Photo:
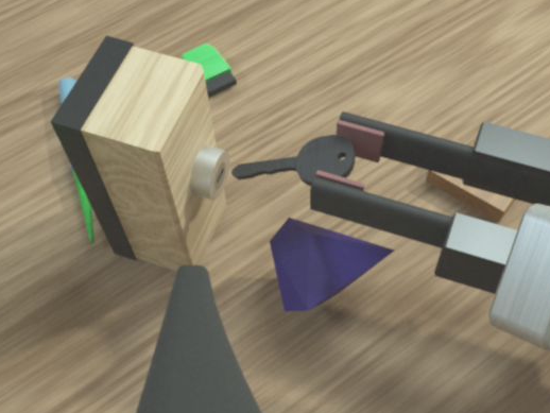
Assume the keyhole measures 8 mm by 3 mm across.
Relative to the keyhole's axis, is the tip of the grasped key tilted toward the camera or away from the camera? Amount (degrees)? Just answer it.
away, 5.8 degrees
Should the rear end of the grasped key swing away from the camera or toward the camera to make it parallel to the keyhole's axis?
away
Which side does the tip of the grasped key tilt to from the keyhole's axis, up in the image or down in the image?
down
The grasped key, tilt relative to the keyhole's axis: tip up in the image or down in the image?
down
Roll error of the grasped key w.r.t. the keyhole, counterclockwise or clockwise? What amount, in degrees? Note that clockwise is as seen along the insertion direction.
Unclear from this view: probably between 6.0 degrees clockwise and 25.0 degrees counterclockwise. A closer look or another angle would help.
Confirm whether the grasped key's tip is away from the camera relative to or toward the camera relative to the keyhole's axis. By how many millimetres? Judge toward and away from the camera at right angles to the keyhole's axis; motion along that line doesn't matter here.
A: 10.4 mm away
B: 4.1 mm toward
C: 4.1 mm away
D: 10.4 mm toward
B
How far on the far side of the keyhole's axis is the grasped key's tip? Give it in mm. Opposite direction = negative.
-4.1
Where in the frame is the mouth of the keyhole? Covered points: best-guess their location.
(220, 175)
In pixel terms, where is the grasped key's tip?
(232, 173)
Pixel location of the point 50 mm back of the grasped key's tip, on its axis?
(337, 159)
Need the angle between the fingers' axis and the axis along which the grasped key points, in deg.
22.8 degrees
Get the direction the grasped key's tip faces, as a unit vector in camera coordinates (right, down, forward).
[-0.95, 0.07, 0.29]
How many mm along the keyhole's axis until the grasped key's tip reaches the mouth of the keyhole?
6.7 mm
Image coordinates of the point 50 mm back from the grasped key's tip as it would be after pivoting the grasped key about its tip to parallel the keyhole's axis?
(335, 203)
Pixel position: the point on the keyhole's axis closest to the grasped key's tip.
(233, 179)
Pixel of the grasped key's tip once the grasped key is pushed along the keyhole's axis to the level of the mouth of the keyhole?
(219, 169)
